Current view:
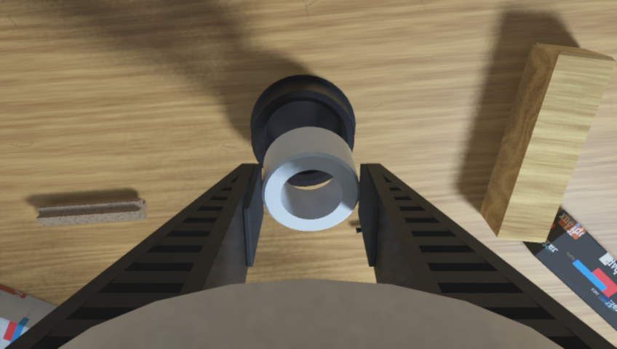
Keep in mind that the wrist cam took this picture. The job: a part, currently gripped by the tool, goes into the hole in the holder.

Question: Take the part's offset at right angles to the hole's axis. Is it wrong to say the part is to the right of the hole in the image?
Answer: No
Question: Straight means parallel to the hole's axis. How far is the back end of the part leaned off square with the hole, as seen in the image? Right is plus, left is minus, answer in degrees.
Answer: 3°
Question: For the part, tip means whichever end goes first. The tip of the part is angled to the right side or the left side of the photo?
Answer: It is angled to the left side.
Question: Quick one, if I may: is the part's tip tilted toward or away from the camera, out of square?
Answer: Toward
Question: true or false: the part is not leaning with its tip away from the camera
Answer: true
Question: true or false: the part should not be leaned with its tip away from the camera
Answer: false
